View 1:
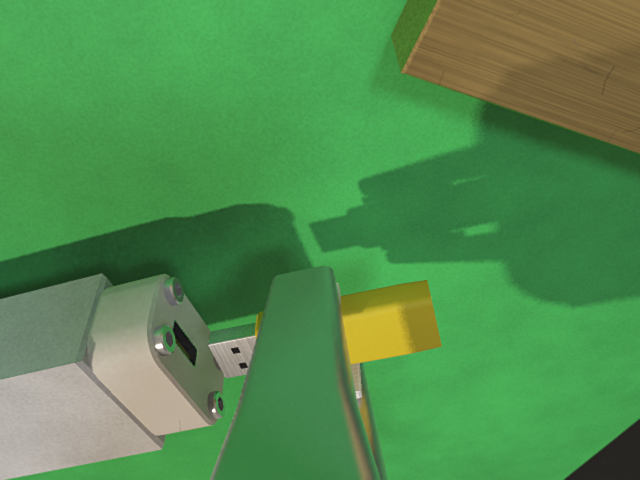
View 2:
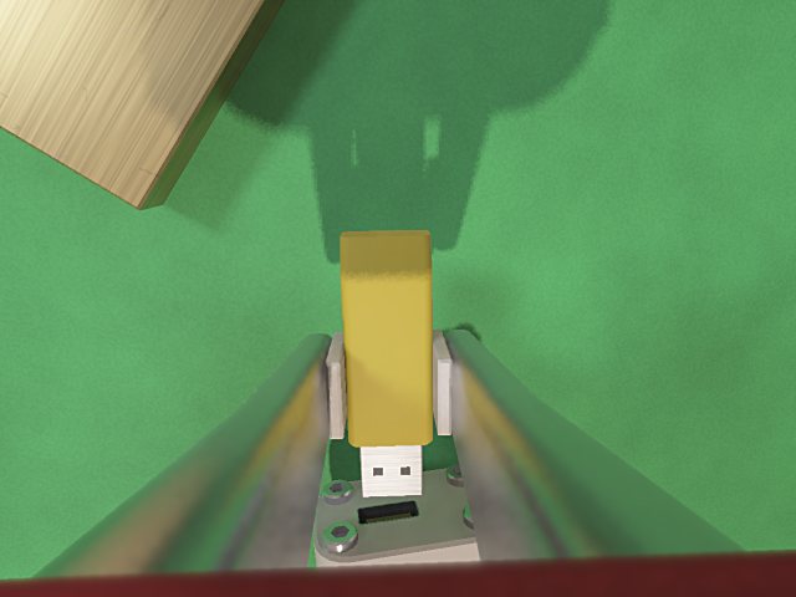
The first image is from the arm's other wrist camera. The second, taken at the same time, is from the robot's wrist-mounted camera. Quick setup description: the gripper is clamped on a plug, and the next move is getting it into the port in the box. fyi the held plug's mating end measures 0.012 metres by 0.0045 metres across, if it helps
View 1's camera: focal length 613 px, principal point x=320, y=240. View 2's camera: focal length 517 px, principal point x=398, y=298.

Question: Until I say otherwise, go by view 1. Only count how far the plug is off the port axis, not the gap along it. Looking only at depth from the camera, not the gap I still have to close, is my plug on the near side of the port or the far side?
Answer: It's on the near side.
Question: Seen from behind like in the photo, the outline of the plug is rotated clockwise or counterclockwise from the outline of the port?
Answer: clockwise
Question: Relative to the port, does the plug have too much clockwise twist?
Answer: Yes.
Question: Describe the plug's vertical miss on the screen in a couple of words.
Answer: Too far down
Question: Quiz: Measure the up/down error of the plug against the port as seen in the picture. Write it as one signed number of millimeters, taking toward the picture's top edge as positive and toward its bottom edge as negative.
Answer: -4.3 mm
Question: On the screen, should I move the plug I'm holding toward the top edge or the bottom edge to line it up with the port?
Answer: top
